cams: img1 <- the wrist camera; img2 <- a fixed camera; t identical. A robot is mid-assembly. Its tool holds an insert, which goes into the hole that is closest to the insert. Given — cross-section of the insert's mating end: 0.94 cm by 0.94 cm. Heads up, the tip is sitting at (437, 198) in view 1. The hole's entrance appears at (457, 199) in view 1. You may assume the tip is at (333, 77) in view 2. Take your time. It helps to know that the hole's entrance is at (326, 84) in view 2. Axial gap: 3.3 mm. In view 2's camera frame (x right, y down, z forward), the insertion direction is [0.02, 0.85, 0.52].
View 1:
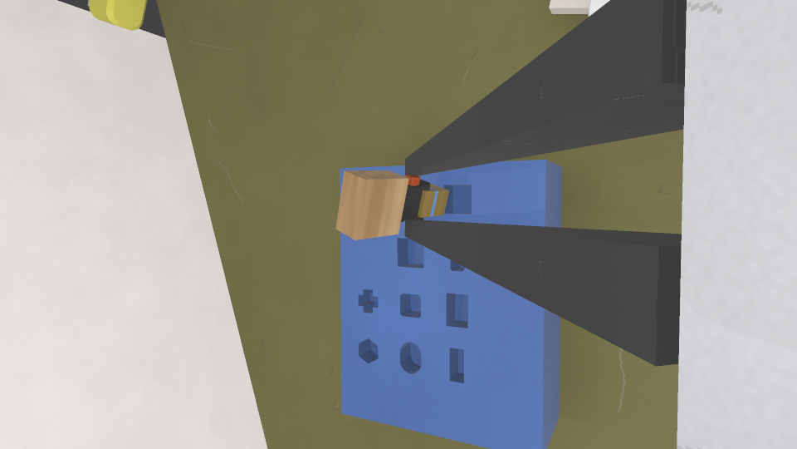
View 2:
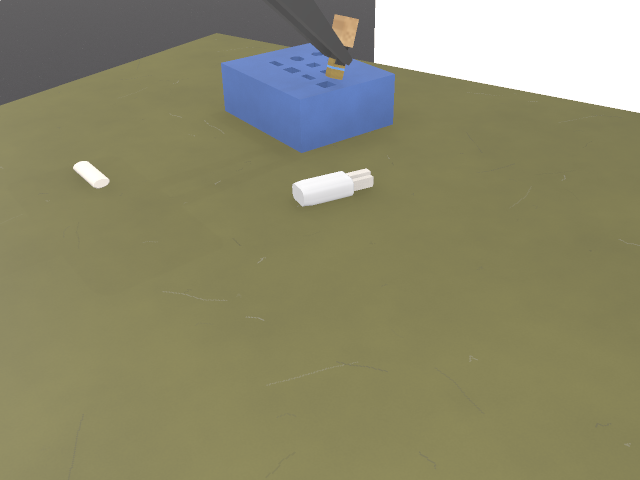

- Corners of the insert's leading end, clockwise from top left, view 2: (325, 75), (337, 78), (341, 80), (330, 77)
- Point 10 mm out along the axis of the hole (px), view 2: (325, 70)
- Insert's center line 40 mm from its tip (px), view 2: (346, 18)
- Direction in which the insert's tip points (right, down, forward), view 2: [-0.21, 0.93, 0.30]
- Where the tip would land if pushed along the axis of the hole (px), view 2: (333, 82)
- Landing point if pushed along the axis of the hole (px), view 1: (440, 199)
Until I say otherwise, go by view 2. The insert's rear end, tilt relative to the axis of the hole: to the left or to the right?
Right
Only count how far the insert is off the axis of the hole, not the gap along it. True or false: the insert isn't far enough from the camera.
False
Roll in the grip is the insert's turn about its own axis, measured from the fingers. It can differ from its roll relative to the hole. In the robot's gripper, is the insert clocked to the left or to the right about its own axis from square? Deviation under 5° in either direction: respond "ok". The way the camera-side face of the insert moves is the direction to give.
Left
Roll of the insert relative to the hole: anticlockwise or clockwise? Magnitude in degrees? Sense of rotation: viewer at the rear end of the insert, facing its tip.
Clockwise, 17.4°
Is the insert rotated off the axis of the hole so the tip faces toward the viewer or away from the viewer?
Toward
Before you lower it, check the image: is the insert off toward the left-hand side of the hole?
No
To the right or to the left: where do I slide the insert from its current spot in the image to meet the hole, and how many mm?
To the left, 5.3 mm
